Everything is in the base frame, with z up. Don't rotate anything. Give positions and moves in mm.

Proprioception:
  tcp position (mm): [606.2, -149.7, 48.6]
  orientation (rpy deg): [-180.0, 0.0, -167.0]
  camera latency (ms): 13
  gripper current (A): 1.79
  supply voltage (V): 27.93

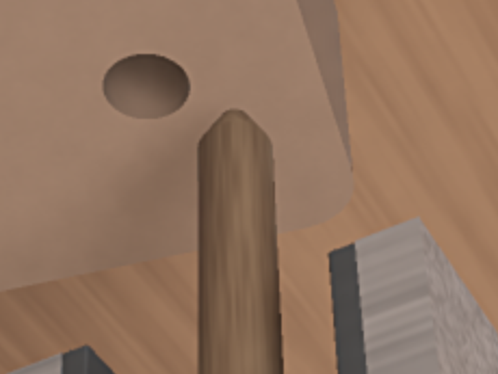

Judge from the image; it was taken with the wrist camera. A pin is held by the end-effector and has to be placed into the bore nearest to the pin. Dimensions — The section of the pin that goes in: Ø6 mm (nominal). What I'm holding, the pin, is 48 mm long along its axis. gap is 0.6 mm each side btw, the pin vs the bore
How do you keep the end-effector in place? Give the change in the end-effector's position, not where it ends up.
[0.0, 0.0, 0.0]

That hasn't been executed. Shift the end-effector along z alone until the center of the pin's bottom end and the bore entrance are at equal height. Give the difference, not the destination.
[0.0, 0.0, -3.0]
